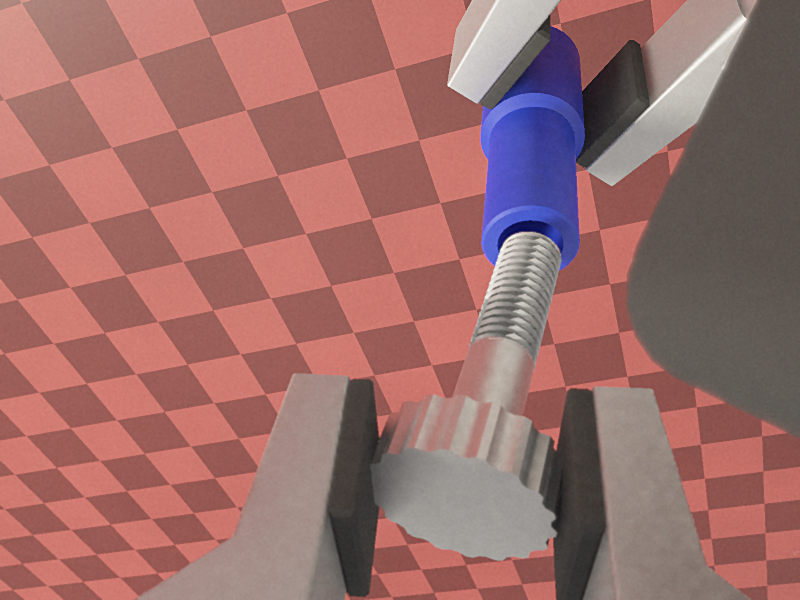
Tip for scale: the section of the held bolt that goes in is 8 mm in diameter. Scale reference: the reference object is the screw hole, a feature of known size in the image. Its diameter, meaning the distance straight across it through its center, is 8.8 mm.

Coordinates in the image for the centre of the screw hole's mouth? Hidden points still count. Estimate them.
[530, 245]
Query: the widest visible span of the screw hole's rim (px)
66
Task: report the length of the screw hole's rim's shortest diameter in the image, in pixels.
48
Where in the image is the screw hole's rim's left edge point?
[497, 245]
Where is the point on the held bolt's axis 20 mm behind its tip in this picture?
[498, 368]
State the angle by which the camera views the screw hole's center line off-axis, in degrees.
42
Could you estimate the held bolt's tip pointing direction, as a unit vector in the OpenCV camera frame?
[0.30, -0.69, 0.66]
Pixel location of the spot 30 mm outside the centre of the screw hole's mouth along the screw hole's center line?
[526, 433]
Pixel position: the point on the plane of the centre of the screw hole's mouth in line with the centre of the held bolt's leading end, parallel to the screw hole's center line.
[531, 237]
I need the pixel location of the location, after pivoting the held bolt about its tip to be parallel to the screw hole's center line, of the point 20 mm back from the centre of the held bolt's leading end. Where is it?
[529, 375]
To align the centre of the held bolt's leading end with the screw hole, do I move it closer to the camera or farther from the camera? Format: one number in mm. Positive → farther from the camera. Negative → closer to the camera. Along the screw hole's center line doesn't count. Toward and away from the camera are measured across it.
+1.4
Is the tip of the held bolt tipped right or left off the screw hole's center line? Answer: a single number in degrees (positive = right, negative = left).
+10
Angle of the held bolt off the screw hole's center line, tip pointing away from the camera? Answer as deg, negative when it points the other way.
+2
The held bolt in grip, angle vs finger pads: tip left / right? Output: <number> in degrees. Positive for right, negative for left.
+12
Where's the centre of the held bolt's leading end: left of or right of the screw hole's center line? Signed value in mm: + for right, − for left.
+0.2
